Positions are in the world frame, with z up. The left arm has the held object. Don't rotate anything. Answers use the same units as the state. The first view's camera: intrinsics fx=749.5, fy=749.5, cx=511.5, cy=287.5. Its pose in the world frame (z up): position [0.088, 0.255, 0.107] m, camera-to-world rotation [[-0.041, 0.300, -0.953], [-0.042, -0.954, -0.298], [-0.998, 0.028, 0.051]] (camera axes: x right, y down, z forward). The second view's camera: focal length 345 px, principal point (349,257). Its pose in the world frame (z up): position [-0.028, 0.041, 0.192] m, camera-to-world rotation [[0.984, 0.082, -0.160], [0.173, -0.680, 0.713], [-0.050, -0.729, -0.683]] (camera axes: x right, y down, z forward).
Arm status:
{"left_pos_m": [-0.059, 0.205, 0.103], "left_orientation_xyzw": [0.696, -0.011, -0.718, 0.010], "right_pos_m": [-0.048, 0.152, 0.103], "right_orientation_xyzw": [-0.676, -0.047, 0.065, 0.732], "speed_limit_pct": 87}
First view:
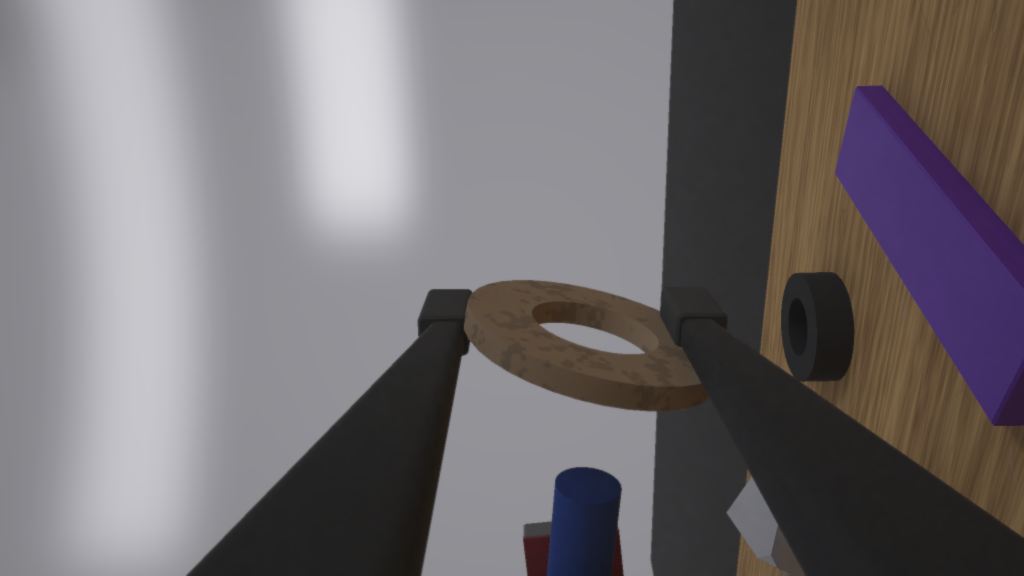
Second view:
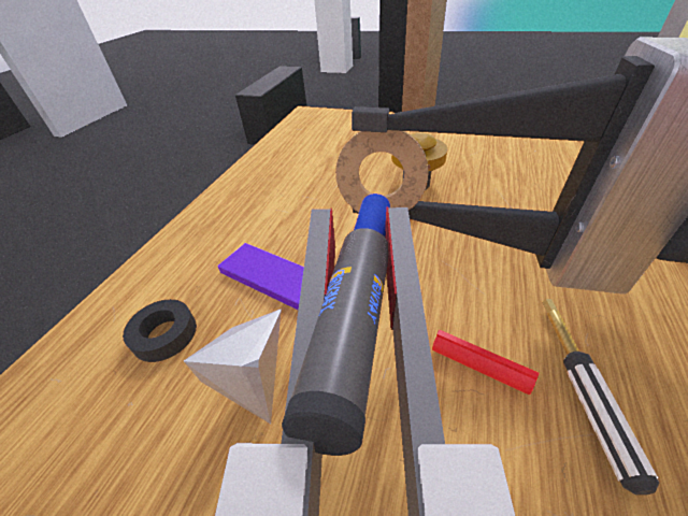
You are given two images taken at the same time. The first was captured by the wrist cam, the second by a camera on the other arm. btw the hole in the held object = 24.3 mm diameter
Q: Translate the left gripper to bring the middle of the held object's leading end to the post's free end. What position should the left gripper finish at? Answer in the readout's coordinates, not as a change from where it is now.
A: [-0.058, 0.176, 0.104]
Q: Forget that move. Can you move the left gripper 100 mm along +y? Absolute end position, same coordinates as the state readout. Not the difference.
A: [-0.059, 0.305, 0.103]
